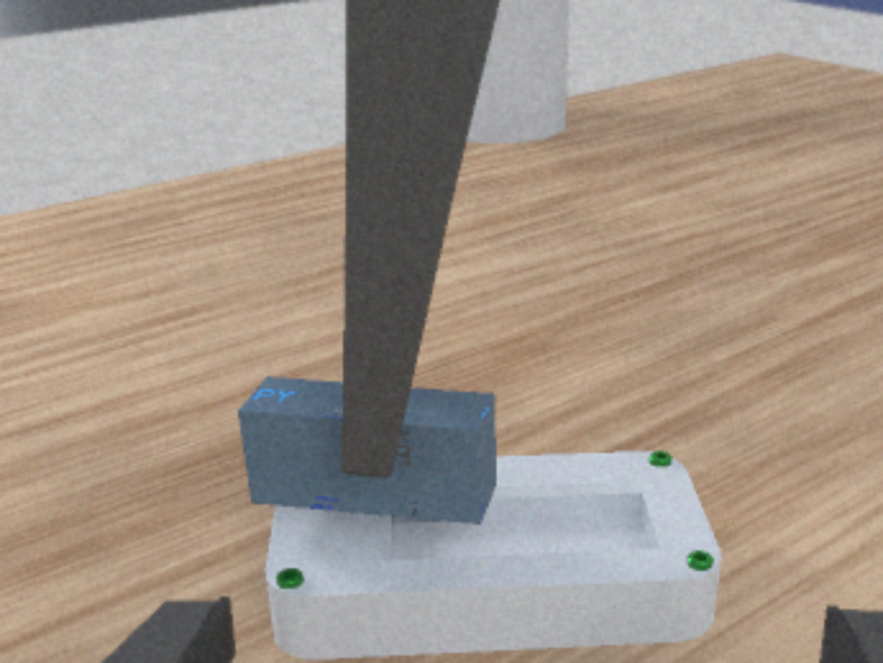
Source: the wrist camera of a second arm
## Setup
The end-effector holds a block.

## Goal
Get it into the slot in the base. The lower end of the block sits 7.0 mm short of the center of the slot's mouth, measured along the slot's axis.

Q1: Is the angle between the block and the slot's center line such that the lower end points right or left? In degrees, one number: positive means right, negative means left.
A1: 1

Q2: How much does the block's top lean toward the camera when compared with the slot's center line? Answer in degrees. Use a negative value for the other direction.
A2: -1

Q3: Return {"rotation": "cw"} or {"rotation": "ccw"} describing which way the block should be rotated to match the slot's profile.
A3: {"rotation": "ccw"}

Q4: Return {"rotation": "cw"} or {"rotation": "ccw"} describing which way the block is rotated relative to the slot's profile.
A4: {"rotation": "cw"}

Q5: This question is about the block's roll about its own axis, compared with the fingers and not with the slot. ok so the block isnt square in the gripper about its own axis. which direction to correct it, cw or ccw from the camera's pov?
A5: ccw

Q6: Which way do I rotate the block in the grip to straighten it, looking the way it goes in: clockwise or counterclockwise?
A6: counterclockwise

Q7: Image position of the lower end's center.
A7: (375, 494)

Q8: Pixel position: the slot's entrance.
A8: (522, 518)

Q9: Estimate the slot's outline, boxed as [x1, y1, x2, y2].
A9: [391, 485, 662, 554]

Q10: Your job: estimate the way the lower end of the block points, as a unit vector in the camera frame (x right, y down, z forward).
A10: [0.01, 0.84, 0.54]

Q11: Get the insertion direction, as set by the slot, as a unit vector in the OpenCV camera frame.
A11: [-0.01, 0.84, 0.55]

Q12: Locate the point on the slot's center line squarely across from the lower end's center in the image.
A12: (523, 491)
